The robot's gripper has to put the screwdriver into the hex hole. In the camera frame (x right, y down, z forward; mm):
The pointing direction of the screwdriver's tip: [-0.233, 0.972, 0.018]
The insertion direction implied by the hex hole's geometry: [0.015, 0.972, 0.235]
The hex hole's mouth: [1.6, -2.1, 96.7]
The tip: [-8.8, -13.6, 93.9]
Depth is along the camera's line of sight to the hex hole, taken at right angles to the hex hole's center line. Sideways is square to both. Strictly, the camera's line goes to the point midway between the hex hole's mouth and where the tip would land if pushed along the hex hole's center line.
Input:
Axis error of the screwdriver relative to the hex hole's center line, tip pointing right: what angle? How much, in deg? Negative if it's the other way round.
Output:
-15
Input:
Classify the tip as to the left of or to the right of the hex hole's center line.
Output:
left
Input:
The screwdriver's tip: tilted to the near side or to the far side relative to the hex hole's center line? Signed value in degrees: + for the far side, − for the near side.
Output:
-12
